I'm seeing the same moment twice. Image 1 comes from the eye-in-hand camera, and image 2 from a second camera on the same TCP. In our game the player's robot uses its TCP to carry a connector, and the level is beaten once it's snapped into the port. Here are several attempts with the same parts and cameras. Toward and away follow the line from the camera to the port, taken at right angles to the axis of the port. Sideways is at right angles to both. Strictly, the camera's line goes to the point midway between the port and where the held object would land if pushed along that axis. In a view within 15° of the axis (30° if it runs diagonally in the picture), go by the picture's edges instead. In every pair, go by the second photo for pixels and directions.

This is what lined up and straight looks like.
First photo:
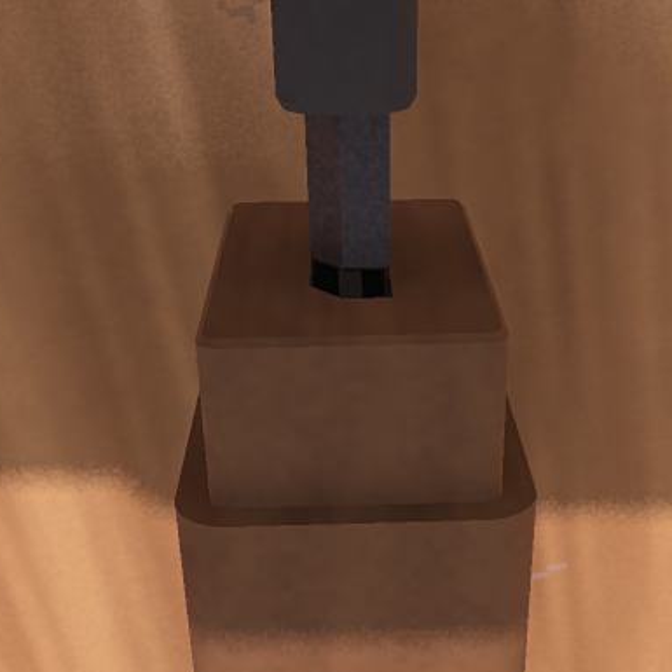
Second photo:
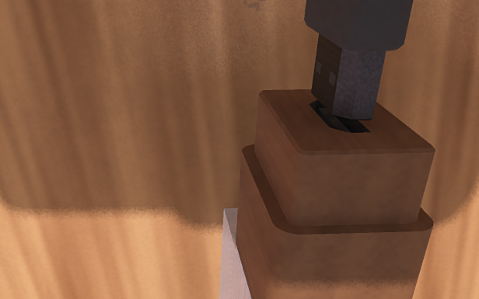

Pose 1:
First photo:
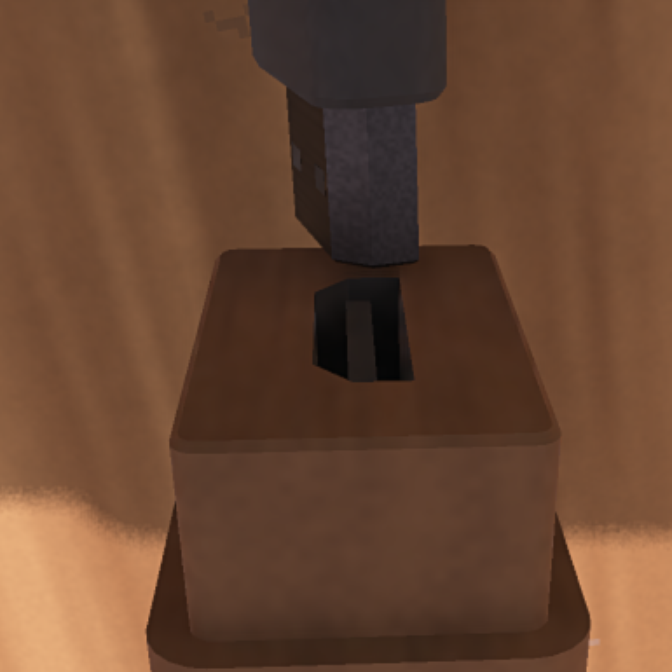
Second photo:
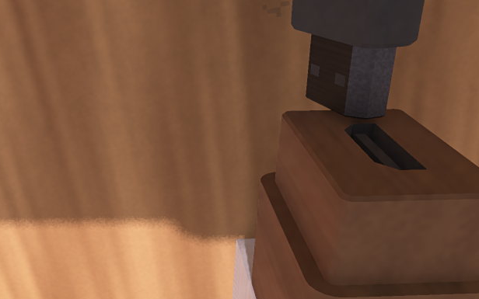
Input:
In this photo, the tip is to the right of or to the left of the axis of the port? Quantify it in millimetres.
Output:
Left, 5.5 mm
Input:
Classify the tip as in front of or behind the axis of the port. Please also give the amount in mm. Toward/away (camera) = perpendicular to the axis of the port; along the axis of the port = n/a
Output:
Behind, 12.3 mm
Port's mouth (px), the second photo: (378, 144)
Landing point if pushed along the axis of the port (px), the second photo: (337, 108)

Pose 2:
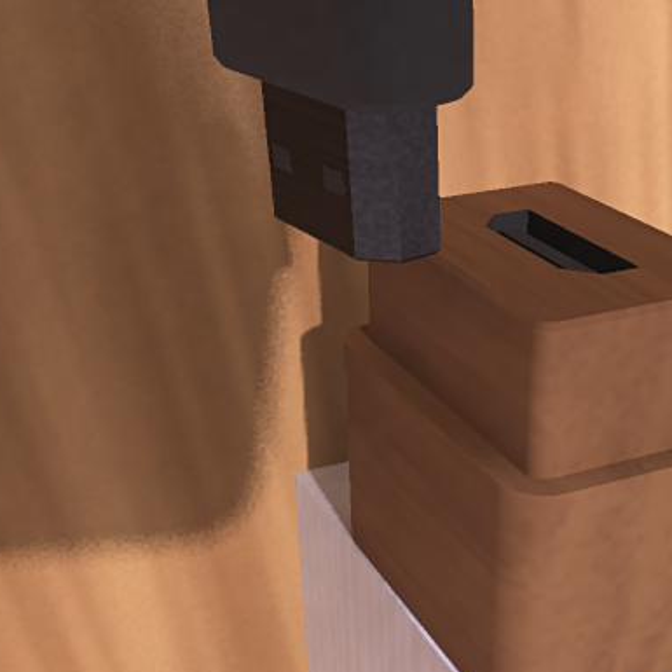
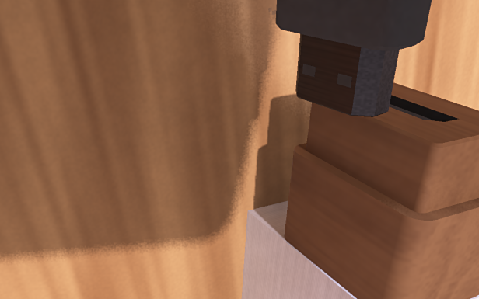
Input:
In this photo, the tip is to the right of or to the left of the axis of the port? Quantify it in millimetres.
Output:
Left, 10.1 mm
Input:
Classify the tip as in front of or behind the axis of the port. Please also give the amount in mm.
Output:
In front, 11.4 mm
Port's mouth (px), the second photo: (408, 107)
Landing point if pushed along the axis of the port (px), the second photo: (331, 124)

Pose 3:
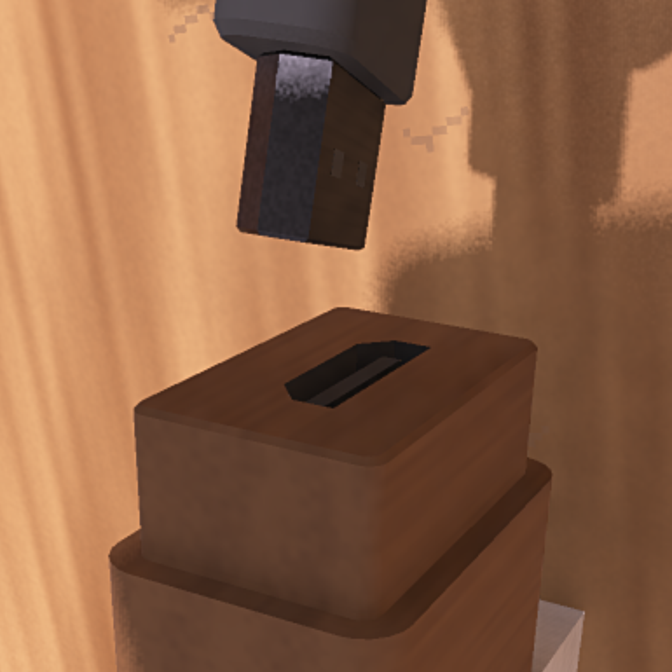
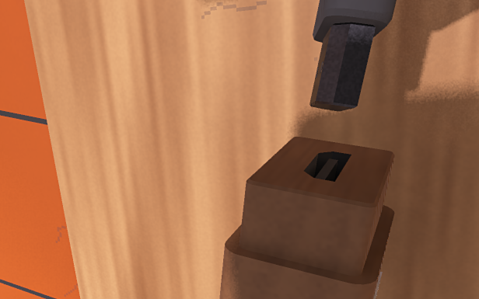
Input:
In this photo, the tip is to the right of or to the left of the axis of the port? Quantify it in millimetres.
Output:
Left, 1.0 mm
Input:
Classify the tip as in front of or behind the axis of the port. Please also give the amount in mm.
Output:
In front, 7.1 mm
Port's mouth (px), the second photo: (327, 164)
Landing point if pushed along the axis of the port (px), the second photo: (317, 178)

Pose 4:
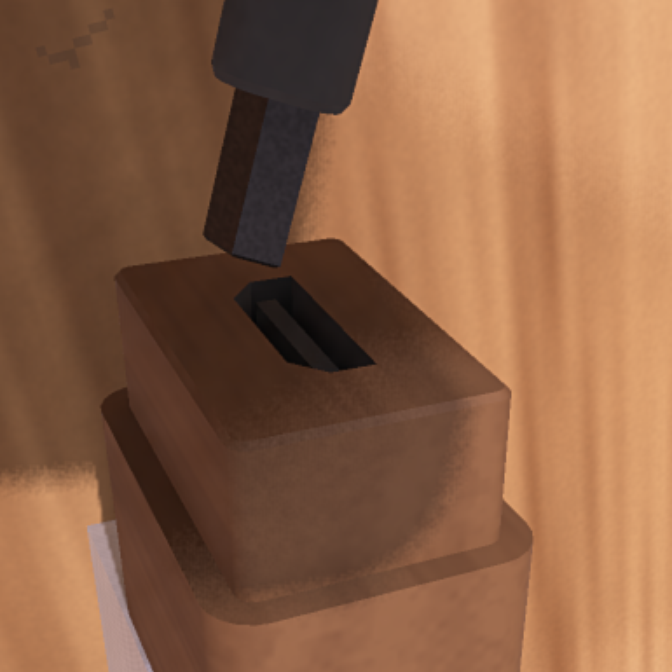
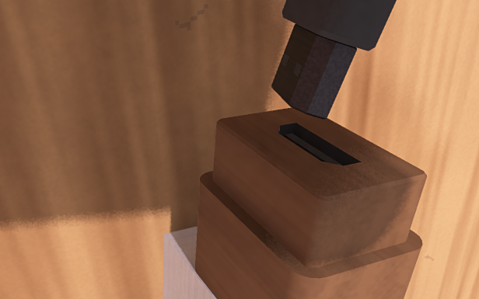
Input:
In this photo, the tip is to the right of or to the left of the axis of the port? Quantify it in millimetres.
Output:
Left, 3.3 mm
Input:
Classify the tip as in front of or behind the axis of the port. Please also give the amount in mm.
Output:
Behind, 1.0 mm
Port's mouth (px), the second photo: (312, 143)
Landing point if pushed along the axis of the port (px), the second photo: (288, 137)
